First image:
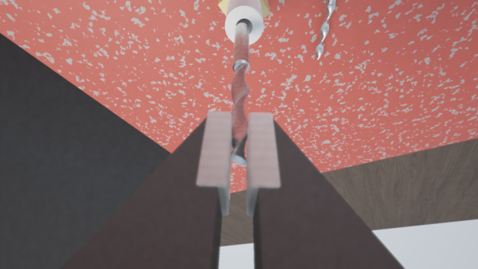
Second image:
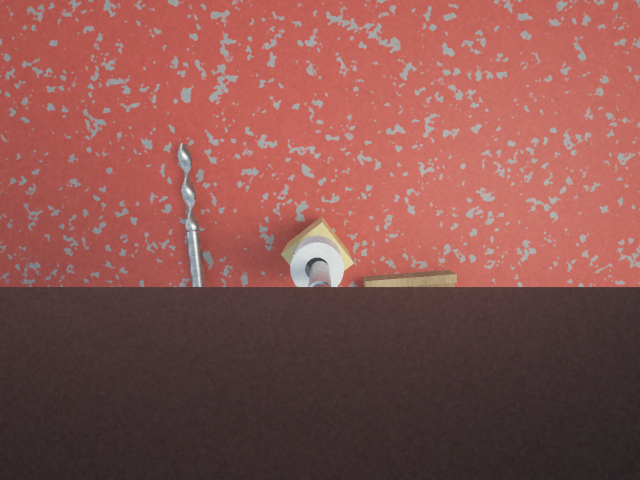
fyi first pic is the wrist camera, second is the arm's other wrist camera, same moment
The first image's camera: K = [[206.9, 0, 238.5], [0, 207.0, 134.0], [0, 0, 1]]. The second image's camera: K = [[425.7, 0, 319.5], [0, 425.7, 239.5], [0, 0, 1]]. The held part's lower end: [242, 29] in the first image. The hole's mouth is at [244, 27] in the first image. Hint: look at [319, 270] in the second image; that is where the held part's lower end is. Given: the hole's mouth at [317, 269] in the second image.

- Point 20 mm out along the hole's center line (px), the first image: [243, 43]
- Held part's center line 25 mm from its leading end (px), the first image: [241, 50]
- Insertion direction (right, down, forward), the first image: [0.02, -0.77, 0.64]
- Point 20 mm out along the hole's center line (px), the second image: [316, 278]
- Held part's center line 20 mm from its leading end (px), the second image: [319, 279]
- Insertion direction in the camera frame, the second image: [0.00, -0.11, 0.99]
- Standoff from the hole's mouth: 2.2 mm
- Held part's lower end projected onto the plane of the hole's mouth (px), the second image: [319, 269]
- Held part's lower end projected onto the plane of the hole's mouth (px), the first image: [242, 27]
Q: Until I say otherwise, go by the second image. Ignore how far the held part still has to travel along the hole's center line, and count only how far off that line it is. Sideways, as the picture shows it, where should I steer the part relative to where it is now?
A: Further left
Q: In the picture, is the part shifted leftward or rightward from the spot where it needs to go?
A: It's shifted rightward.
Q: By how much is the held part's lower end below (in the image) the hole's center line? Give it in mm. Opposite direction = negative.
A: 0.0
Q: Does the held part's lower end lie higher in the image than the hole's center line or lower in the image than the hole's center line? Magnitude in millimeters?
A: 0.0 mm
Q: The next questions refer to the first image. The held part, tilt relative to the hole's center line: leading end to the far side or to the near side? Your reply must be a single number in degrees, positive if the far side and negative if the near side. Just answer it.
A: 0
